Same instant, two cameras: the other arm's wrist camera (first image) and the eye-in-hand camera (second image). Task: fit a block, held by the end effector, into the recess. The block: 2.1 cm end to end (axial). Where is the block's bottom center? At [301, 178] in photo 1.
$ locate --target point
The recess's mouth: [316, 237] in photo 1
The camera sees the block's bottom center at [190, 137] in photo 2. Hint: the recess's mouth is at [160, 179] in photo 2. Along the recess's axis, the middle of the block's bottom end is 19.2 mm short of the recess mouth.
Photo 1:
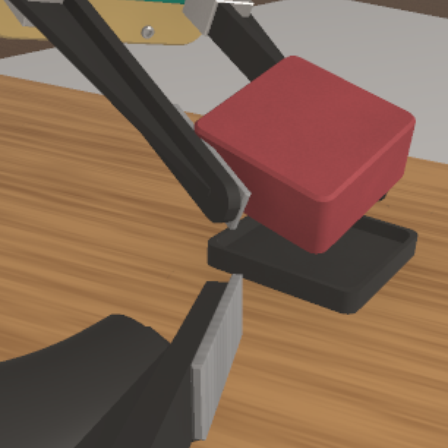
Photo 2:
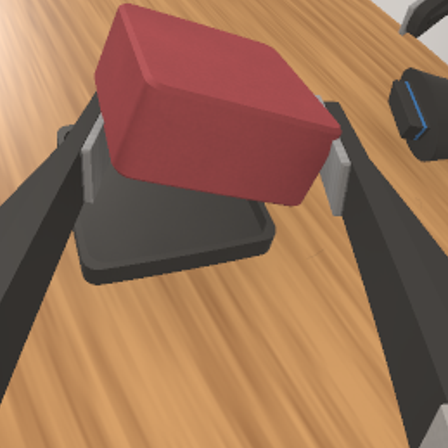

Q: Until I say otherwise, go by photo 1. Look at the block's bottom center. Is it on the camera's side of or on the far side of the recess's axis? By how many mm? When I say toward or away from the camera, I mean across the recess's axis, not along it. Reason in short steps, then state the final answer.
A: Photo 1: bottom at [301, 178], recess at [316, 237]
Photo 2: bottom at [190, 137], recess at [160, 179]
Let g be the gap along the axis, d the offset away from photo 1's camera, and s the offset to the right in photo 1
s ≈ -6.2 mm
In photo 1 it looks 16.4 mm out along the axis: 0.9 g + 0.44 d + 0.01 s = 16.4
In photo 2 it looks 10.6 mm out along the axis: 0.67 g - 0.54 d + 0.51 s = 10.6
Solving: g = 19.1 mm, d = -1.7 mm
Answer: camera's side, 1.7 mm

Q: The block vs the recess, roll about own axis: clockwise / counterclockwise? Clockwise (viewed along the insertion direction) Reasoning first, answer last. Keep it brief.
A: Across its bottom, its midline runs from [243, 145] to [362, 213]
Matched to the recess, that would run from [239, 149] to [367, 208]
So it's rolled about 6° clockwise
Answer: clockwise

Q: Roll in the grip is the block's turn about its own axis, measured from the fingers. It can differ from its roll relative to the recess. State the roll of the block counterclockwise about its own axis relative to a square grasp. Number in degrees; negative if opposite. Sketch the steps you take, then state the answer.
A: Across its bottom, its midline runs from [243, 145] to [362, 213]
Square in the fingers, that would run from [260, 136] to [346, 224]
So it's rolled about 18° counterclockwise
Answer: 18

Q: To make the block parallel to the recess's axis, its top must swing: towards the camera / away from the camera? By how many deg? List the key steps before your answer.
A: If it were straight, the block would be seen about 68° from end-on
It's seen about 48° from end-on
Its top leans 68 - 48 = 20° towards the camera, so its bottom points away from the camera
Answer: away, 20°
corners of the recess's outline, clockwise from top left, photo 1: [210, 242], [288, 194], [414, 232], [351, 290]
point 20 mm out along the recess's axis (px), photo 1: [323, 175]
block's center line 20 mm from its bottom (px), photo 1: [306, 122]
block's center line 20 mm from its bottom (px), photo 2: [224, 63]
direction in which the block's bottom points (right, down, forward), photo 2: [-0.36, 0.84, 0.40]
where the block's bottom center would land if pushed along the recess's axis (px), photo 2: [181, 190]
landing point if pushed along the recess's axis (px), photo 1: [295, 237]

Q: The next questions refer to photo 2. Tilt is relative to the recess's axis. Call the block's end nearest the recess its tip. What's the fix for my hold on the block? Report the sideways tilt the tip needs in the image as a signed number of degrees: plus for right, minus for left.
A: 14°

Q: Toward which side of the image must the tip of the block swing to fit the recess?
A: Right
